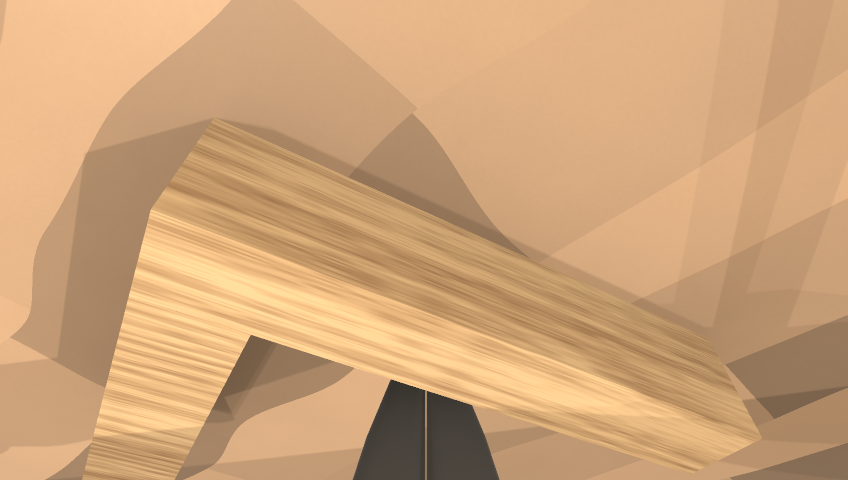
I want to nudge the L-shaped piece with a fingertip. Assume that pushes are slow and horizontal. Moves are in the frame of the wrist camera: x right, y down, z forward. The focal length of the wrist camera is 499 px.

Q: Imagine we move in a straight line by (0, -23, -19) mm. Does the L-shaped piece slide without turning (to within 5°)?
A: No

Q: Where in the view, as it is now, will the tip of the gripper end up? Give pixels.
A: (426, 287)

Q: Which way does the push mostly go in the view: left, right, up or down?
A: up

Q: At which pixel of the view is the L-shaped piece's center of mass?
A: (361, 340)

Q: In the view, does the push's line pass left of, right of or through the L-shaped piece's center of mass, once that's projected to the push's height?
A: Right of it

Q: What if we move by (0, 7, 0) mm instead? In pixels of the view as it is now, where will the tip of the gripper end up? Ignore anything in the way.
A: (425, 413)

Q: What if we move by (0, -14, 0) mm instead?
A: (425, 319)

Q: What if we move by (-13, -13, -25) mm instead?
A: (348, 344)
